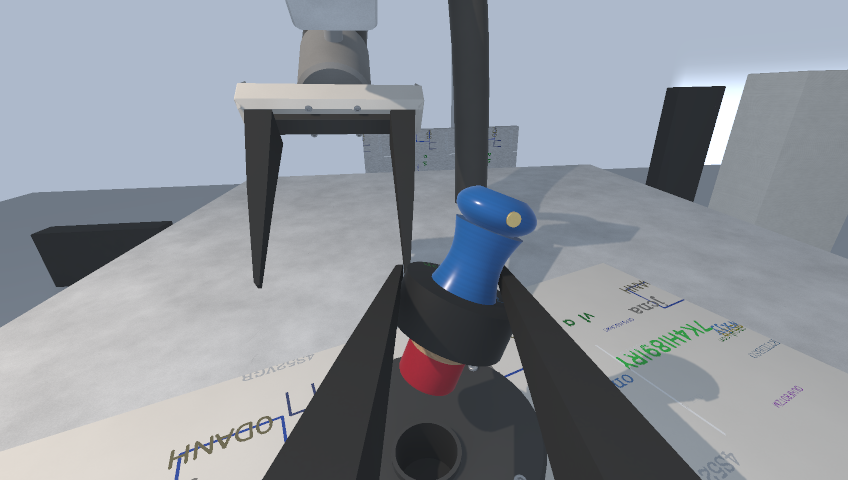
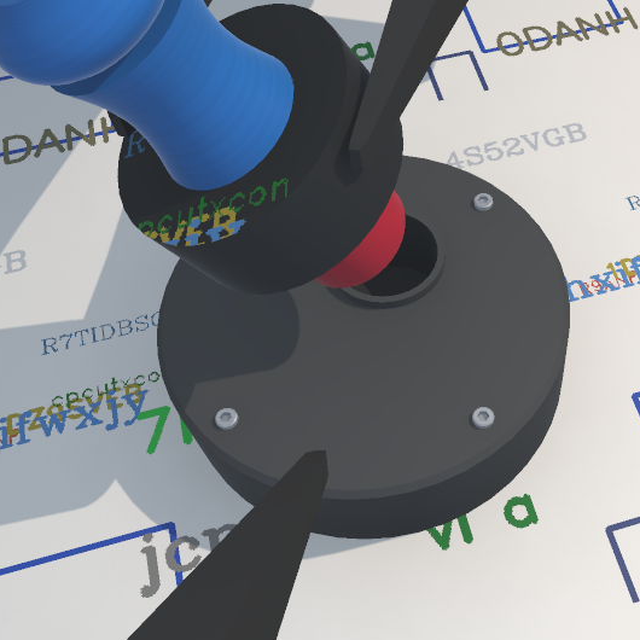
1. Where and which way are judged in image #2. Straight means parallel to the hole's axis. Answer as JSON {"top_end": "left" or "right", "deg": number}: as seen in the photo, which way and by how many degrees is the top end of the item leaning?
{"top_end": "left", "deg": 24.6}
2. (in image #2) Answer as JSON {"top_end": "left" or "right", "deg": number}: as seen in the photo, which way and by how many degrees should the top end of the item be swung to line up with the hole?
{"top_end": "right", "deg": 24.6}
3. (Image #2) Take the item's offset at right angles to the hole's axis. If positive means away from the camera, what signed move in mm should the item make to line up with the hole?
+14.3 mm
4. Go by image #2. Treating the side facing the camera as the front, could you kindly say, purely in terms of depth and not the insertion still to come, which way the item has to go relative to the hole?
Toward the back
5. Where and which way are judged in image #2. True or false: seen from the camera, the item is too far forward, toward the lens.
True
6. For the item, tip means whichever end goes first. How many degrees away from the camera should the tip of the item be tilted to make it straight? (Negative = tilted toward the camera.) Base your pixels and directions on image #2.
-2.0°
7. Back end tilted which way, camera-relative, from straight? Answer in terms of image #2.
Toward the camera.
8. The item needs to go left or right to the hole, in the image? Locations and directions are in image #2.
Right
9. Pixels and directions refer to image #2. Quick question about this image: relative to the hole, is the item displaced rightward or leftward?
It's displaced leftward.
